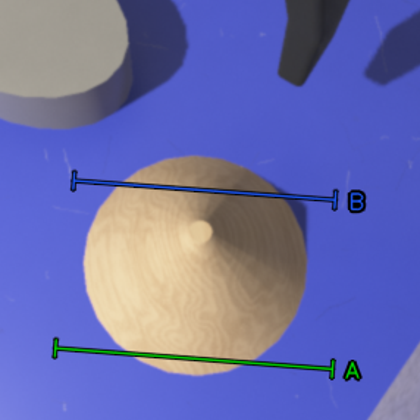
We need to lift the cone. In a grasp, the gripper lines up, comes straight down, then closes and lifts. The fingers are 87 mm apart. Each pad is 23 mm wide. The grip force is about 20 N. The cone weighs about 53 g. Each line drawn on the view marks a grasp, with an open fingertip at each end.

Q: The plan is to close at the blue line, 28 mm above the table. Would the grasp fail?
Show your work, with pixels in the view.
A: Open fingertips: (73, 180) and (335, 199)
Way in: clear.
The fingers overlap it by 14 mm from their tips.
They meet a corner or a slope.
That's too steep for friction to hold.
Answer: Yes
